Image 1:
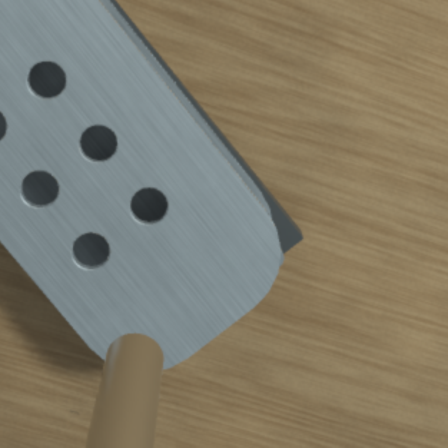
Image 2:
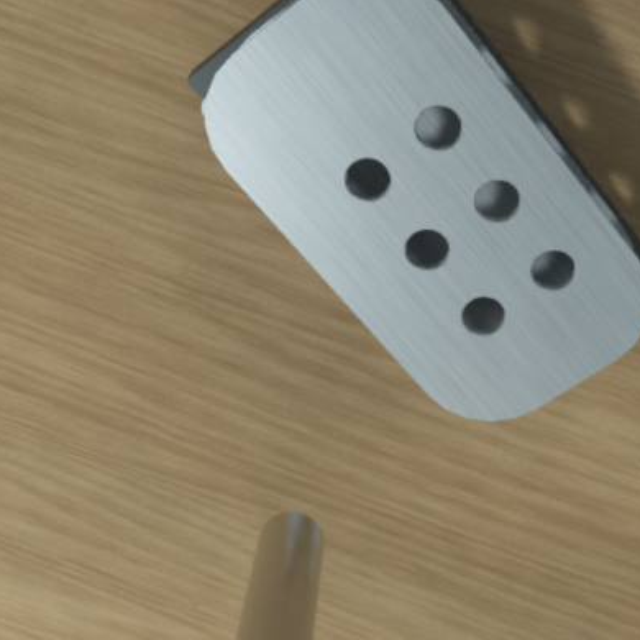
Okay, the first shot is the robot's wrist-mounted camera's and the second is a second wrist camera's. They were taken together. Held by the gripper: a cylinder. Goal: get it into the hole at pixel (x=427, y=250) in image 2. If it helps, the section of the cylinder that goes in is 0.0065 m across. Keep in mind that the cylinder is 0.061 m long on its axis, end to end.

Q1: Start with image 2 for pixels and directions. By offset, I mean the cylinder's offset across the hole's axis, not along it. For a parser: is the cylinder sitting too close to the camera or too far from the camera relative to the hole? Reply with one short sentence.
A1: It is too close to the camera.

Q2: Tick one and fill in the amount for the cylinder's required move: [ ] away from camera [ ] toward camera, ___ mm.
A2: Away from camera, 4.4 mm

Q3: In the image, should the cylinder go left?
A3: No

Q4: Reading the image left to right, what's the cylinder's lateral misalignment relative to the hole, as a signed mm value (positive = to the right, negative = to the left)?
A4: -13.5 mm

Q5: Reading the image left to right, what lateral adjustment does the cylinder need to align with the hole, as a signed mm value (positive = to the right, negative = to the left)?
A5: +13.5 mm

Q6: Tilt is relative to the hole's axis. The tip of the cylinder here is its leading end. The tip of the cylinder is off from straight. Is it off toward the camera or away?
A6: away

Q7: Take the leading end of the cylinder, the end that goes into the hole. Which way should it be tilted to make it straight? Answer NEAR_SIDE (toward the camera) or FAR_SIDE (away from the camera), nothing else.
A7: NEAR_SIDE

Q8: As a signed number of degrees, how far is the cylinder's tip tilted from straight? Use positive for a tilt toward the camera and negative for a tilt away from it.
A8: -8°
